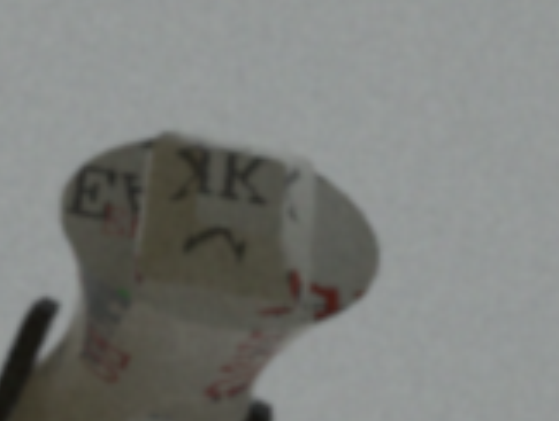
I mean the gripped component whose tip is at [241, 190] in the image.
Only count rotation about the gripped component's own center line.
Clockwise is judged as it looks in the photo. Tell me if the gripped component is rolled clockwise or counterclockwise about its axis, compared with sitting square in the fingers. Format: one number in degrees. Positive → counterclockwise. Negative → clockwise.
18
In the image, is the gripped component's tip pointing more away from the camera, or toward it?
toward
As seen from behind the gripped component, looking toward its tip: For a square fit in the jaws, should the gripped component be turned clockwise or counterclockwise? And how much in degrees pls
18 degrees counterclockwise
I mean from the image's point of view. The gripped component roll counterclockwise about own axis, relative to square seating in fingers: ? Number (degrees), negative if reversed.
18
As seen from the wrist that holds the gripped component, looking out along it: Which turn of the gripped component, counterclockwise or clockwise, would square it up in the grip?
counterclockwise
